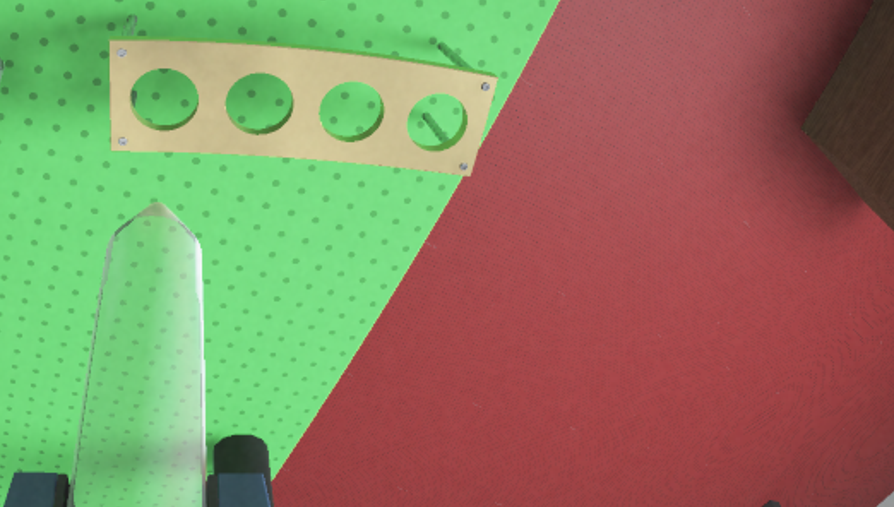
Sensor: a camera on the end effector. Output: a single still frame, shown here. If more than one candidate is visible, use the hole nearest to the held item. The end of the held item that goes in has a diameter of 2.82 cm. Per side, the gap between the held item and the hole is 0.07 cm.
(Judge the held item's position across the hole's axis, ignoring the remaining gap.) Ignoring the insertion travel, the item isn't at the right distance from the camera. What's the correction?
Bring it closer to the camera.
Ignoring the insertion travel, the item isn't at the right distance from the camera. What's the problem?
It's too far from the camera.
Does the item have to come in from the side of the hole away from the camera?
Yes
